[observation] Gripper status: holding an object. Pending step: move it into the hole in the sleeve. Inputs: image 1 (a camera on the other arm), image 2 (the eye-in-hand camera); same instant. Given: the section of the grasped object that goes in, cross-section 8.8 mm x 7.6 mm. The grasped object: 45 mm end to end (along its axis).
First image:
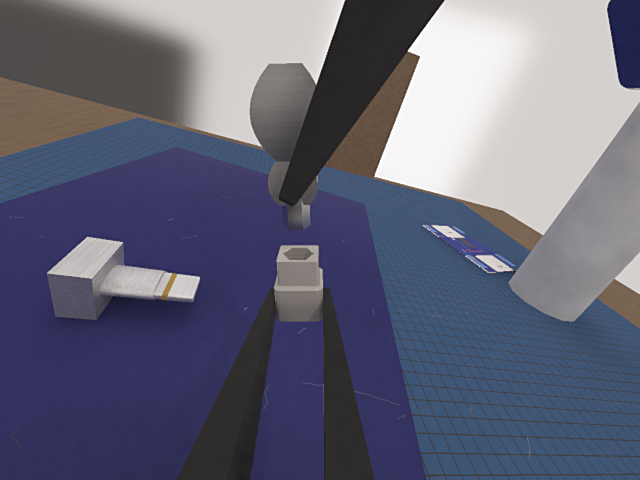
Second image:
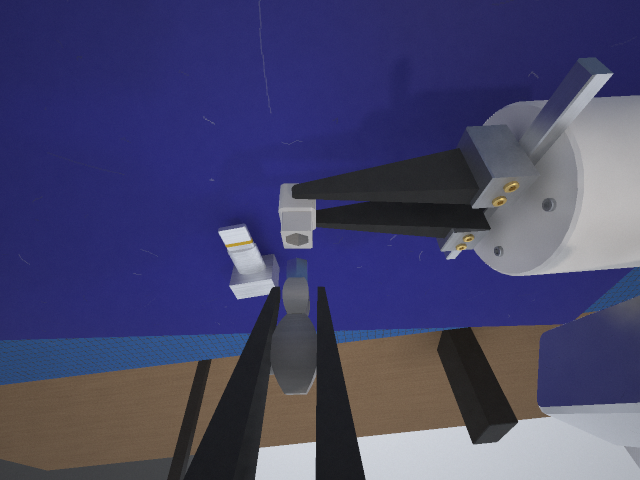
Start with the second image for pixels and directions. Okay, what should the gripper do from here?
It's lined up and straight, so slide it straight in.
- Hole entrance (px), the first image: [298, 253]
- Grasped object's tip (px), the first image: [296, 226]
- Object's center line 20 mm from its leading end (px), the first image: [292, 163]
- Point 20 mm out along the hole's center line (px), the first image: [296, 196]
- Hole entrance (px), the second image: [297, 240]
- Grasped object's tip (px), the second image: [297, 262]
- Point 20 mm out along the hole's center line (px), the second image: [295, 286]
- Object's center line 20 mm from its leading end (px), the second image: [296, 314]
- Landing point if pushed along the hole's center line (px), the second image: [298, 240]
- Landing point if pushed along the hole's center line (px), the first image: [298, 253]
